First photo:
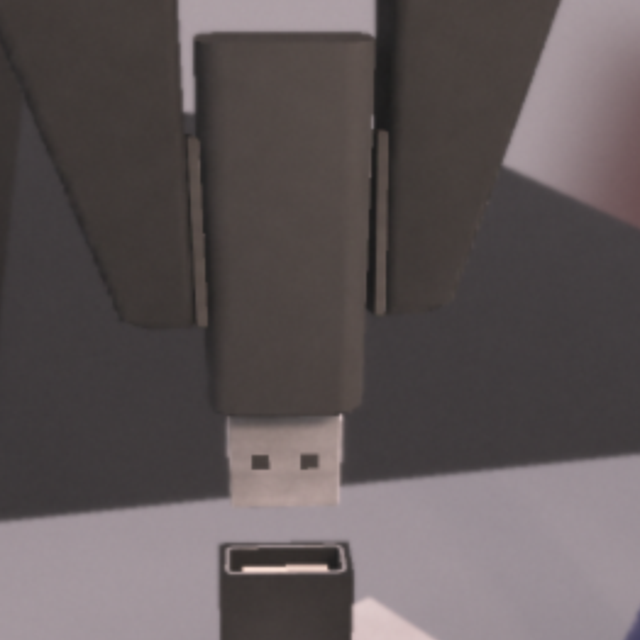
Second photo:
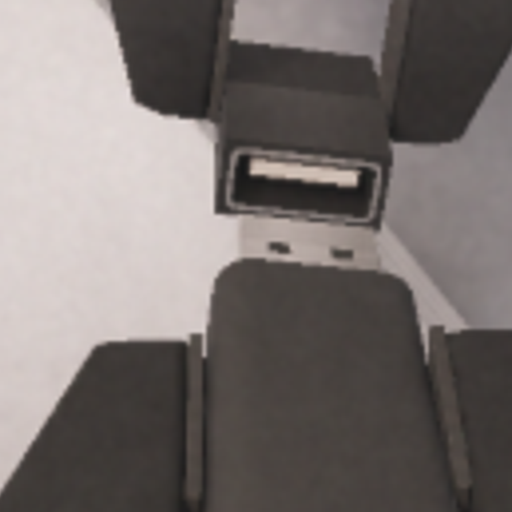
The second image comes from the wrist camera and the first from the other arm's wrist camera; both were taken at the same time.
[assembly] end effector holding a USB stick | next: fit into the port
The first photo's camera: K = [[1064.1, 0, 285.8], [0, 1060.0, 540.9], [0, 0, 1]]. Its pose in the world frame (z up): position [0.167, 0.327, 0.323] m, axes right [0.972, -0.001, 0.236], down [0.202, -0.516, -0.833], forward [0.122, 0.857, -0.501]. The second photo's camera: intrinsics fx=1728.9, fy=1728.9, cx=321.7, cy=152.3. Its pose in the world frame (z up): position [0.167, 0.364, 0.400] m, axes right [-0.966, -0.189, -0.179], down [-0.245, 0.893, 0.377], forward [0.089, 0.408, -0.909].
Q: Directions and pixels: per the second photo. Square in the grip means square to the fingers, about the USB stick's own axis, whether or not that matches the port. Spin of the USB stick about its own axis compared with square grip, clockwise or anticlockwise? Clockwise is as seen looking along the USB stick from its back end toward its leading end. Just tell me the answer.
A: Clockwise
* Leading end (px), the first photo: [284, 498]
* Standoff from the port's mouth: 0.68 cm
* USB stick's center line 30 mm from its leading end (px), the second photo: [322, 441]
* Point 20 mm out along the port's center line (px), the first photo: [285, 397]
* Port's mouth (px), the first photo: [285, 559]
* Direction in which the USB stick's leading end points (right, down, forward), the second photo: [-0.05, -0.42, 0.90]
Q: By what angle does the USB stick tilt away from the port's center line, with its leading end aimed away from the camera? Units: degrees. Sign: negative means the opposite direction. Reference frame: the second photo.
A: 0
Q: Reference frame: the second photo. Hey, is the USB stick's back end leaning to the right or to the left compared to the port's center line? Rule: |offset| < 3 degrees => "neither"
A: neither
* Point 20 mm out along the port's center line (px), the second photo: [313, 297]
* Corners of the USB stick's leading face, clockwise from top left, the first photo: [230, 489], [335, 487], [339, 506], [230, 509]
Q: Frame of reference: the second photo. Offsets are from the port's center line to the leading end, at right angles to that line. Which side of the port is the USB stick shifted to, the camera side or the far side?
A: The far side, 2.1 mm.
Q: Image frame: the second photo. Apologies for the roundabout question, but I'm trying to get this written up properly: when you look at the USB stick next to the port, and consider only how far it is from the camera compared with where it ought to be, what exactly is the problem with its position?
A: It's too far from the camera
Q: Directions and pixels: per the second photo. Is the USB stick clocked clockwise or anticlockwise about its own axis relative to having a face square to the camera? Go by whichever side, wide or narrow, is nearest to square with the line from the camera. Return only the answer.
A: Clockwise
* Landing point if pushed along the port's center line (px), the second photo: [300, 207]
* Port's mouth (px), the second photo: [303, 185]
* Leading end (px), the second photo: [303, 242]
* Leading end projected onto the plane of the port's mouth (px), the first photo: [284, 549]
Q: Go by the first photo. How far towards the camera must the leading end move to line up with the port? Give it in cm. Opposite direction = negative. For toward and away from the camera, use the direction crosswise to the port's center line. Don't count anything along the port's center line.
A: 0.22
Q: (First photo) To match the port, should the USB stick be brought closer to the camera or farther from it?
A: Closer
